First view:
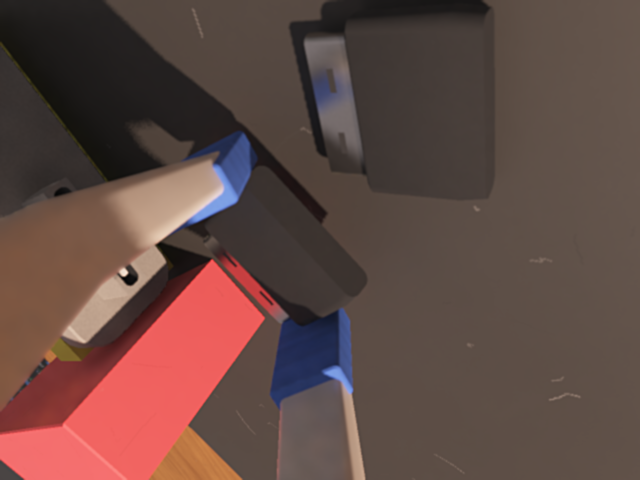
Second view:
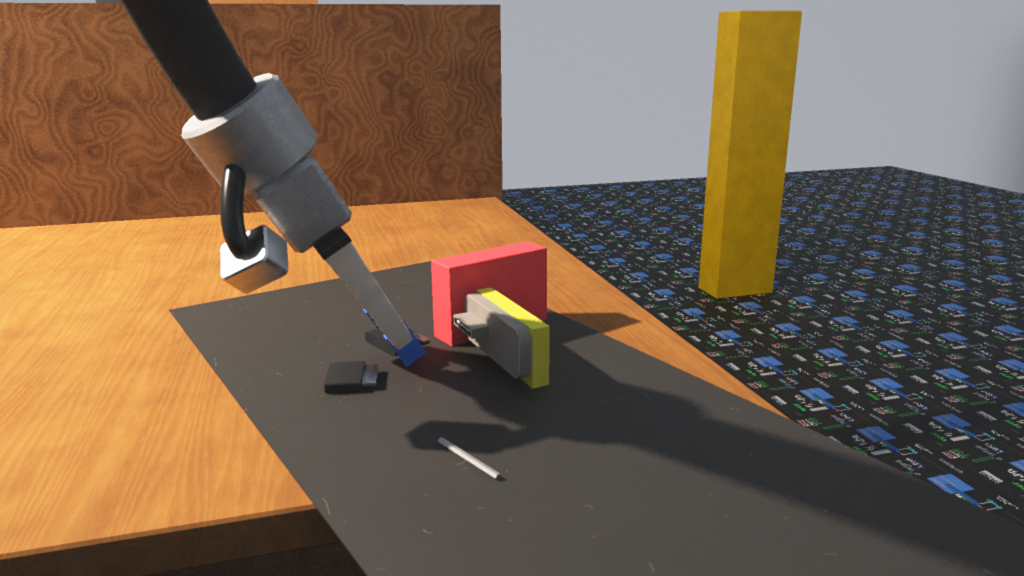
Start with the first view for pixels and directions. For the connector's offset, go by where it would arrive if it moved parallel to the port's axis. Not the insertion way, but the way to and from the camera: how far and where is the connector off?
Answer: 26 mm too far from the camera

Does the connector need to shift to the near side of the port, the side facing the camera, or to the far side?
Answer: near

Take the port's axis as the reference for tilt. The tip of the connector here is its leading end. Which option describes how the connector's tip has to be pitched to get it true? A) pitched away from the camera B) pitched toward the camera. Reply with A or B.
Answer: B

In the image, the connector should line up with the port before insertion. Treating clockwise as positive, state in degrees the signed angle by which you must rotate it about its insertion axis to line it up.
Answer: -4°

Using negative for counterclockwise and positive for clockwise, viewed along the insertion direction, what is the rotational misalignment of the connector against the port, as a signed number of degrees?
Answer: +4°

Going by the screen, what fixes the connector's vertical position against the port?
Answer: Bring it higher

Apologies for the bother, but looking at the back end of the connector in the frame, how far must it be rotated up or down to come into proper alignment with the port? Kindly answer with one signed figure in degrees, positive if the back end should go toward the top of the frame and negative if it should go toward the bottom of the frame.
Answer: -15°

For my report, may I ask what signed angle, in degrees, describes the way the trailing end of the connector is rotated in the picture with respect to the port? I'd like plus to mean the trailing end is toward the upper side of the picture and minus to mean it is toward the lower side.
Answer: +15°
